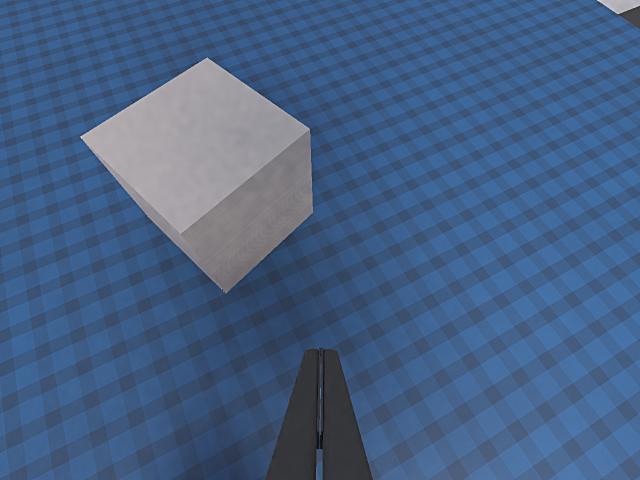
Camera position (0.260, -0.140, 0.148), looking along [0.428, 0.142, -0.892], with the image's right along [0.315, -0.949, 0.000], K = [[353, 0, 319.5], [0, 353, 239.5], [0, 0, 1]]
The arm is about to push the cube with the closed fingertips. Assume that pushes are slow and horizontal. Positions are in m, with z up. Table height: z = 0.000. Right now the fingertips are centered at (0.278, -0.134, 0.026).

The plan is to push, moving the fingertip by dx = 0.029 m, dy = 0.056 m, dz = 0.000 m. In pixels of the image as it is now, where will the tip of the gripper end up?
(208, 235)

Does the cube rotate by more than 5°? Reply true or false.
true
